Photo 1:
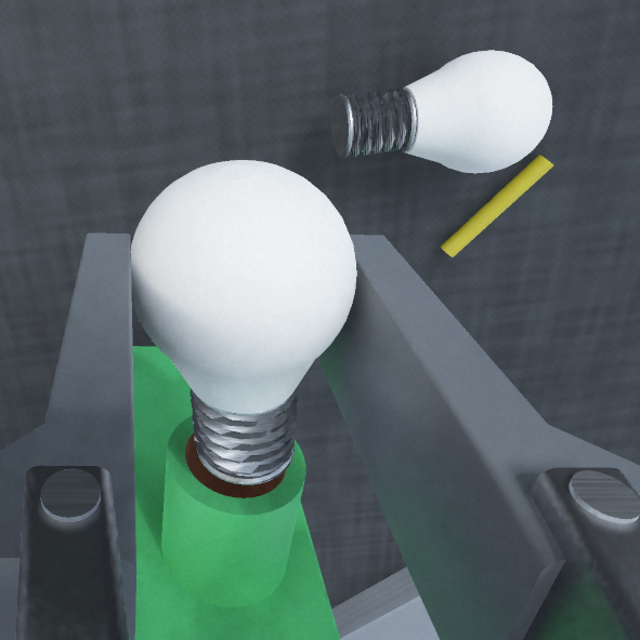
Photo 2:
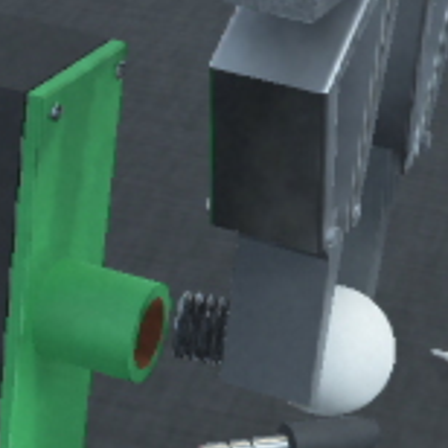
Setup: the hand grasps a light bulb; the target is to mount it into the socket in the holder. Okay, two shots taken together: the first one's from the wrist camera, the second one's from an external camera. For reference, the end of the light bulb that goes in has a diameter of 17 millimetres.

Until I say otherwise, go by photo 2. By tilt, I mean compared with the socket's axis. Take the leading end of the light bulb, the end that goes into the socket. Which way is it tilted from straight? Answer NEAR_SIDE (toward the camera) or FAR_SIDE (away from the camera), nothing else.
NEAR_SIDE

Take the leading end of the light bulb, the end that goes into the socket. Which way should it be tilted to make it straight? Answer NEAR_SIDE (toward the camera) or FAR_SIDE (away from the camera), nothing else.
FAR_SIDE

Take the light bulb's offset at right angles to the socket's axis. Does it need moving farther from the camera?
Yes.

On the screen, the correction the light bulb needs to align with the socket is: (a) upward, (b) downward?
(b) downward

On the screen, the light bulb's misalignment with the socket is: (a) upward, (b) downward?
(a) upward

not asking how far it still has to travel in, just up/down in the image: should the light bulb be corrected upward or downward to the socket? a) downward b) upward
a

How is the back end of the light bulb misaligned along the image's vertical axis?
Tilted up

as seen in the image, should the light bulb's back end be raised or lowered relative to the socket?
it should be lowered.

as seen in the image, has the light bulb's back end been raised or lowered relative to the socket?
it's been raised.
